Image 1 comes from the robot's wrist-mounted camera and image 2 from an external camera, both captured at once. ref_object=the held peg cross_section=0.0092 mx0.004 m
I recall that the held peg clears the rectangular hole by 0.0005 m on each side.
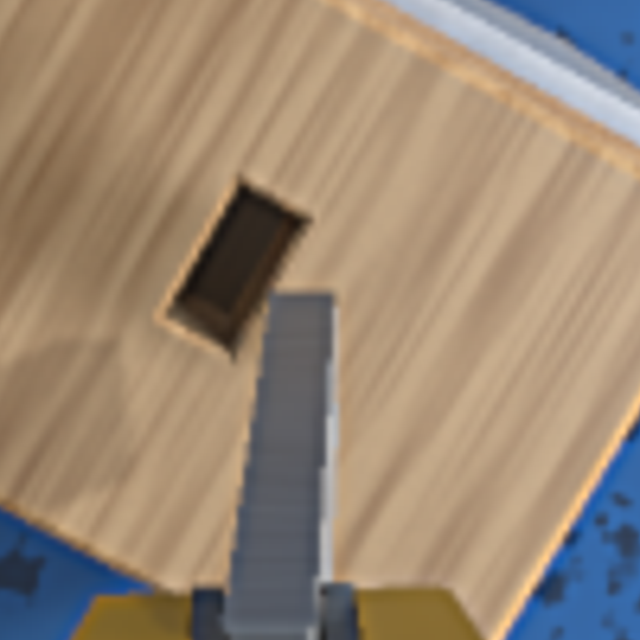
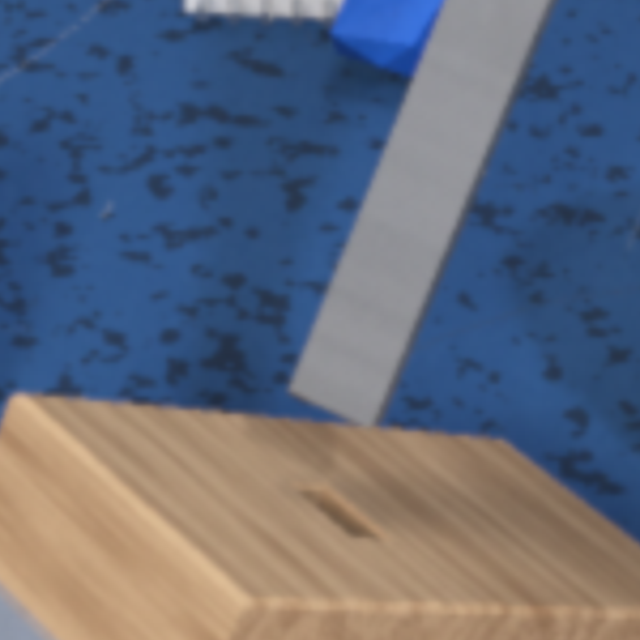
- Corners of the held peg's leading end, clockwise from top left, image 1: (270, 290), (335, 289), (338, 433), (273, 434)
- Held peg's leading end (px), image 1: (304, 362)
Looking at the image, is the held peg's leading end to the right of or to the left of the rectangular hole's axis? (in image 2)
Left
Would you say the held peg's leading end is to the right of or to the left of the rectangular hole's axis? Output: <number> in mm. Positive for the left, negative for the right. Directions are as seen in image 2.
5
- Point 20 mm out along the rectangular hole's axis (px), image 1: (231, 333)
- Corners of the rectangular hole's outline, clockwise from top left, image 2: (293, 484), (327, 487), (386, 536), (352, 535)
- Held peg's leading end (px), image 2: (334, 408)
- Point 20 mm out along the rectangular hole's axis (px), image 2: (417, 336)
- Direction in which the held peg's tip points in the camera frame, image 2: [-0.36, 0.88, 0.32]
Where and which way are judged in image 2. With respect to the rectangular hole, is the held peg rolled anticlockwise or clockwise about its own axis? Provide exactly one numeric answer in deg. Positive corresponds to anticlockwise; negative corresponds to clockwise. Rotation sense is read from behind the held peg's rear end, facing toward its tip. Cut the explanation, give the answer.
31
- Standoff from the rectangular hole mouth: 11 mm
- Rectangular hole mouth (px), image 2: (339, 510)
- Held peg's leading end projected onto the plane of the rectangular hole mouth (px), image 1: (301, 326)
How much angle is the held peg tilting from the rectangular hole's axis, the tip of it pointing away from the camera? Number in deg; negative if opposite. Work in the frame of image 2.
-3
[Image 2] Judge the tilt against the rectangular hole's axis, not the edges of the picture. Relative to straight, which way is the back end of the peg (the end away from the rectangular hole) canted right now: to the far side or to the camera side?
Far side
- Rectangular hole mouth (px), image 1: (233, 268)
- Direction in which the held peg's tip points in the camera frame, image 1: [0.02, -0.22, 0.98]
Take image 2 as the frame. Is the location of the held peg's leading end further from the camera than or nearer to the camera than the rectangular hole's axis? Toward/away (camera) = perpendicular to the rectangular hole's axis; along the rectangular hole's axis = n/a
Nearer
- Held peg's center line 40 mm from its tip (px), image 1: (285, 568)
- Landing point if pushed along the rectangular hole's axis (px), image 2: (293, 502)
